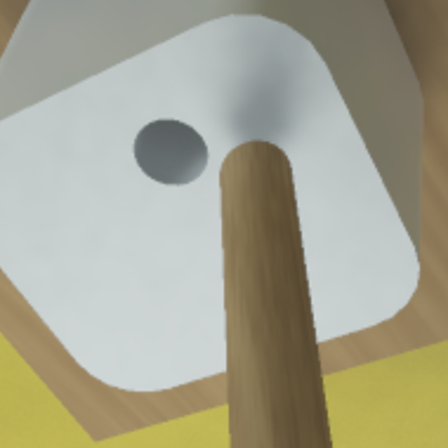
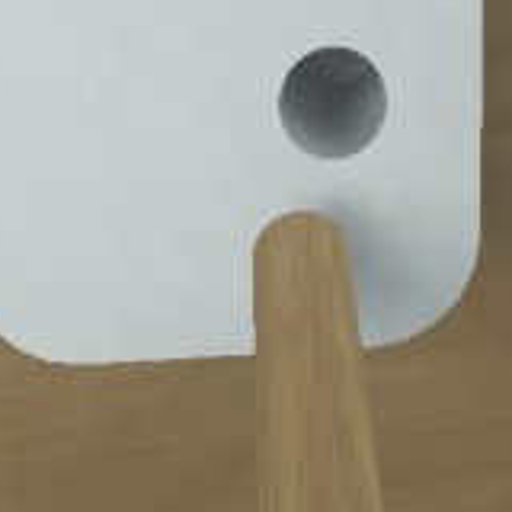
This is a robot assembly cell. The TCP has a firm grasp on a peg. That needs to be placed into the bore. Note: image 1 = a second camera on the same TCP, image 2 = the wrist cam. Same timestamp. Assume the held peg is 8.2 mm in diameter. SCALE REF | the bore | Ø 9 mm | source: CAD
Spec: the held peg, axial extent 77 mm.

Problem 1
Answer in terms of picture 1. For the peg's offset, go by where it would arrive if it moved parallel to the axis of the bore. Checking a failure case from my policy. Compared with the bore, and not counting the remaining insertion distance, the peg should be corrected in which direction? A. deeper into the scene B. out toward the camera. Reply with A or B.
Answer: A

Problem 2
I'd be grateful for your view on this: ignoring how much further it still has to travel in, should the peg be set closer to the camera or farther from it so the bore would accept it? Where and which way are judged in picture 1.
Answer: farther

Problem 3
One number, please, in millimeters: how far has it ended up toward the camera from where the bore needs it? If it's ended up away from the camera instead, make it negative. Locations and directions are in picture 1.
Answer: +5 mm

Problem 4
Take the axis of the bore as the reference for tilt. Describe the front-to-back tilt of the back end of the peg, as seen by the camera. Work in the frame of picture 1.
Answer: Leaning toward the camera

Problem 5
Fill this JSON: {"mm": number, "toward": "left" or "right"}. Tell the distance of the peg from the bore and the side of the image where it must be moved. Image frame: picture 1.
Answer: {"mm": 10, "toward": "left"}

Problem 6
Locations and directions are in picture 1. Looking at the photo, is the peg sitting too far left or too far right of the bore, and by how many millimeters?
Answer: Too far right, 10 mm

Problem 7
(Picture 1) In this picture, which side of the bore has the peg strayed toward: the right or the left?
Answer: It has strayed toward the right.

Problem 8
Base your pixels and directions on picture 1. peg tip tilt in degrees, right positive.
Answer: -7

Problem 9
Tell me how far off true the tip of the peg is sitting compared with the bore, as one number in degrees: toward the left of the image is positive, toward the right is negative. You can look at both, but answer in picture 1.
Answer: 7°

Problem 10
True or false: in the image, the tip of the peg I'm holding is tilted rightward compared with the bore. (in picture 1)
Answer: False
